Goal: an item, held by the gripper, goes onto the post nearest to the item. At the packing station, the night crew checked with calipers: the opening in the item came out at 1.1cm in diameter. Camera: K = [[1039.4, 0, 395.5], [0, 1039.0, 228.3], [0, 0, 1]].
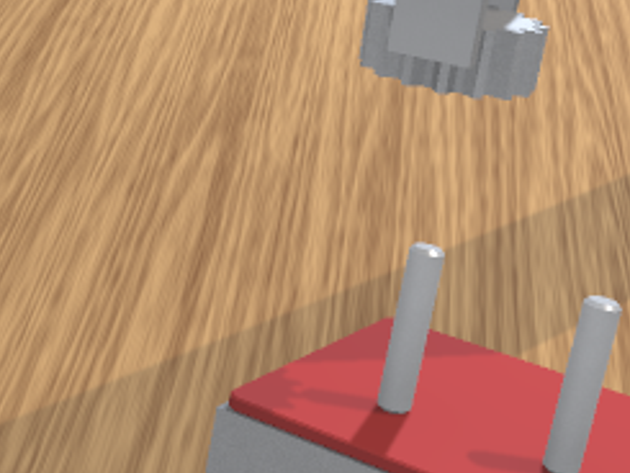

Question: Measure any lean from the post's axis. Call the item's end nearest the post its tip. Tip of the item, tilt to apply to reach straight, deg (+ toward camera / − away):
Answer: 8.3°

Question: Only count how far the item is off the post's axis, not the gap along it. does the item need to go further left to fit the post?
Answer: no

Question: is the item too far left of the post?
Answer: yes

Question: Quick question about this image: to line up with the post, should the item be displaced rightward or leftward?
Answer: It should be displaced rightward.
